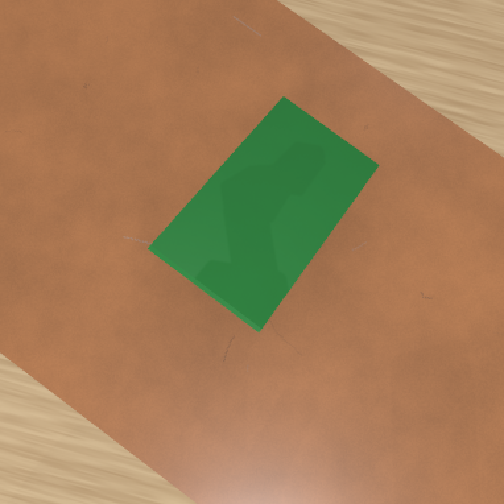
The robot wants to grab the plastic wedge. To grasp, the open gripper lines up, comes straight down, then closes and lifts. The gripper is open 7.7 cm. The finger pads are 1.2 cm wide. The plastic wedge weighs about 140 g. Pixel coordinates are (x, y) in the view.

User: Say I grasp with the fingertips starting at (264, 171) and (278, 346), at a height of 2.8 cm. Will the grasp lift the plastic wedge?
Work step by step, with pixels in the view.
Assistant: Way in: clear.
The fingers overlap it by 2.0 cm from their tips.
They meet a corner or a slope.
That's too steep for friction to hold.
Answer: No
